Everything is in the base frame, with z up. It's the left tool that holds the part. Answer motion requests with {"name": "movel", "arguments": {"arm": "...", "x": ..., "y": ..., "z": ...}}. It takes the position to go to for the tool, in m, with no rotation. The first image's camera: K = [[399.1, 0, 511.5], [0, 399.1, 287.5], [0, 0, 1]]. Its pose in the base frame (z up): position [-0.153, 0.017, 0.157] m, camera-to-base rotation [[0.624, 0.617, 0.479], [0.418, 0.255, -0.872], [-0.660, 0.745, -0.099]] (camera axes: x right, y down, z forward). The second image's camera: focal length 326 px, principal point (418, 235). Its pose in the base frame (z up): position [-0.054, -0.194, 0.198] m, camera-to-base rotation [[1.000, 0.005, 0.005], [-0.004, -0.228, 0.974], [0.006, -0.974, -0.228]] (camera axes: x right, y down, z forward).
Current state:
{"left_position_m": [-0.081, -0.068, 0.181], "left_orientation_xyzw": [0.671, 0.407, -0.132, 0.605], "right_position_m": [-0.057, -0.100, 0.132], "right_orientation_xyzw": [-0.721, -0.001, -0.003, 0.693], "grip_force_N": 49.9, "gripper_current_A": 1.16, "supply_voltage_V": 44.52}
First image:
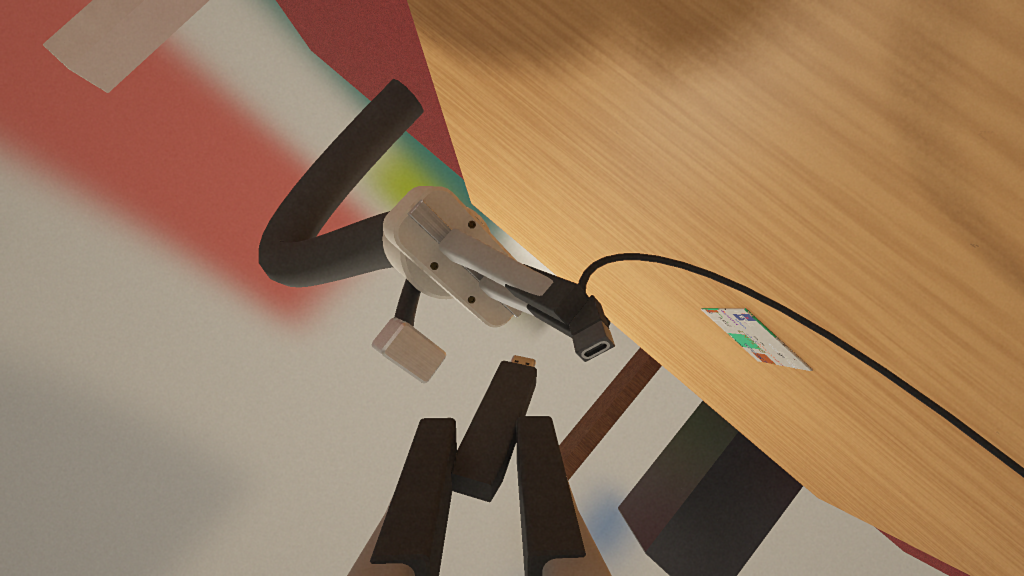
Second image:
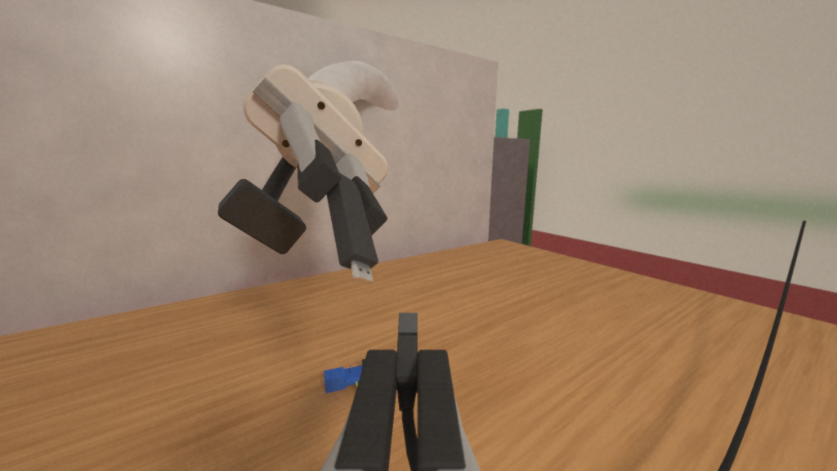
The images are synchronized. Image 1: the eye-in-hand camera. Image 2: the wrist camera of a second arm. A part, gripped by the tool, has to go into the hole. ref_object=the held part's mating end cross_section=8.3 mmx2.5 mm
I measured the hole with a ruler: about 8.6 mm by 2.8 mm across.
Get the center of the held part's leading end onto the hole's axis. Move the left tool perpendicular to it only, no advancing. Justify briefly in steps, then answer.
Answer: Now at [-0.081, -0.068, 0.181]
Move by [0.015, 0.010, -0.017]
x: -0.081 + 0.015 = -0.066
y: -0.068 + 0.010 = -0.058
z: 0.181 - 0.017 = 0.164
Final answer: {"name": "movel", "arguments": {"arm": "left", "x": -0.066, "y": -0.058, "z": 0.164}}
